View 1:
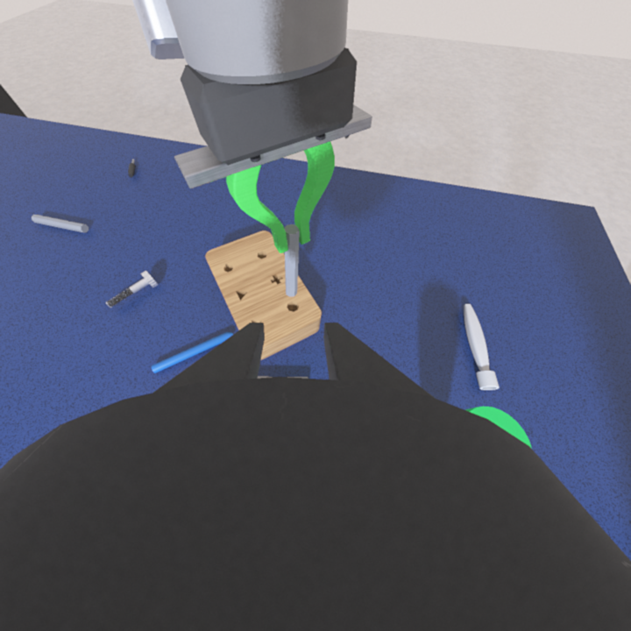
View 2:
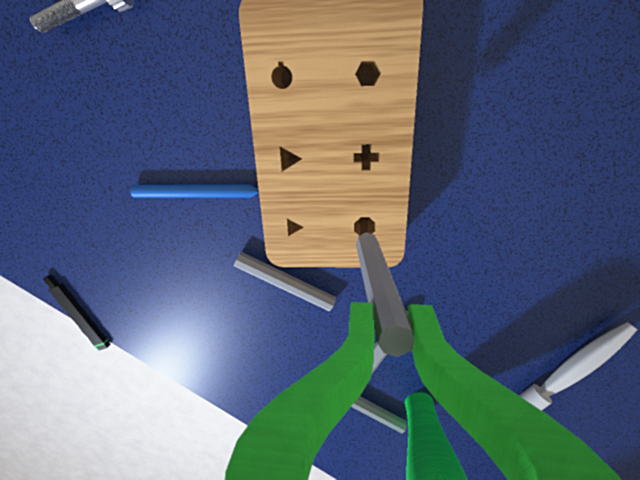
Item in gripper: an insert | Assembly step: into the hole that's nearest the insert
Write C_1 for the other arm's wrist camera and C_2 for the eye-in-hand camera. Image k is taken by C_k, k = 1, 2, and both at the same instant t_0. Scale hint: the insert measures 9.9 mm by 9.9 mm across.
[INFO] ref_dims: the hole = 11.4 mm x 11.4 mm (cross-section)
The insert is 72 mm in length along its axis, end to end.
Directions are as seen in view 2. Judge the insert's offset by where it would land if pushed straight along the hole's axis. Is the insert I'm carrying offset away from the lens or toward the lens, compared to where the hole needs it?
It's offset toward the lens.
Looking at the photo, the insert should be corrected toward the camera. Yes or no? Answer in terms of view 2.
No
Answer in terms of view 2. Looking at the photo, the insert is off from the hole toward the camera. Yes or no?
Yes
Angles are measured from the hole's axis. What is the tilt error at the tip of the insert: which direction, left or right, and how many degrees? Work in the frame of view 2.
Left, 4.1°
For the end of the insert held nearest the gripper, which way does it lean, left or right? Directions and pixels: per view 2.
right
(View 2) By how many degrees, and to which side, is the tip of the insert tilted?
4.1° to the left
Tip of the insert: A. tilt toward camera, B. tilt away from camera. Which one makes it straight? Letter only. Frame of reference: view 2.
A
